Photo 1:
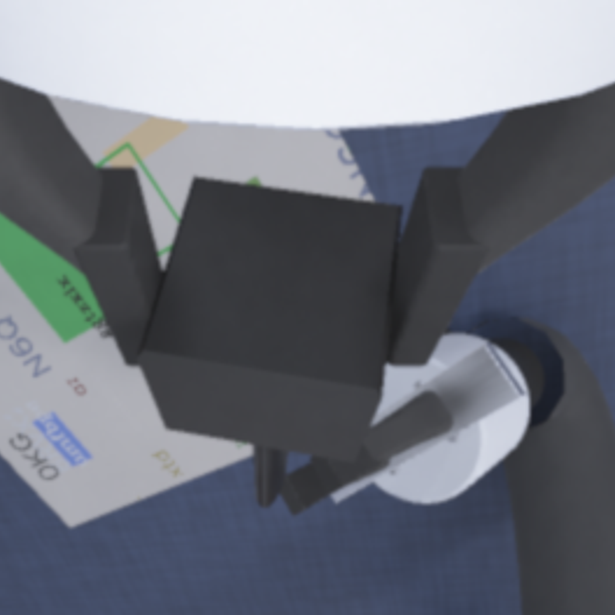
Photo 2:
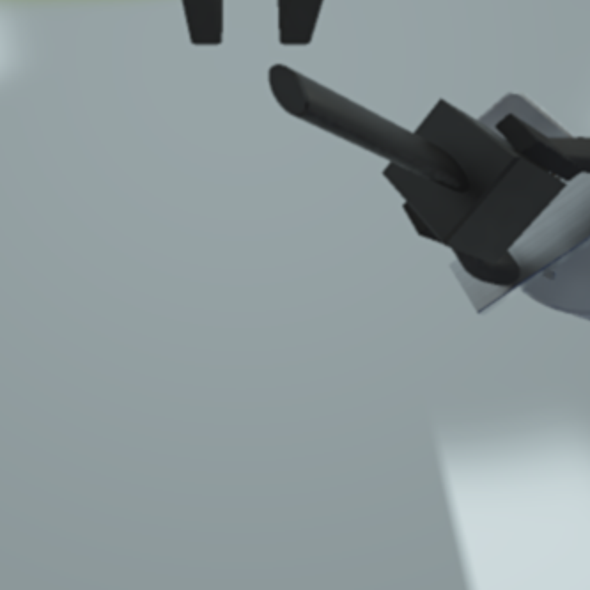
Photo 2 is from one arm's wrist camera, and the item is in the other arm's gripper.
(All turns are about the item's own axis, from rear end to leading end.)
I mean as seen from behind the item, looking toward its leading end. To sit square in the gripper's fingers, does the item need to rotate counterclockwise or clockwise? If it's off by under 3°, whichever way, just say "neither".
counterclockwise
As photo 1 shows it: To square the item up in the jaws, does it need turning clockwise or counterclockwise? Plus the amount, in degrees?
11° counterclockwise
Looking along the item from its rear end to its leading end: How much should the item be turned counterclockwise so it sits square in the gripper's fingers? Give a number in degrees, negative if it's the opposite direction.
11
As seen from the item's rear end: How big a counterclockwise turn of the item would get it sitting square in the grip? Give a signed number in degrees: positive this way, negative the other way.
11
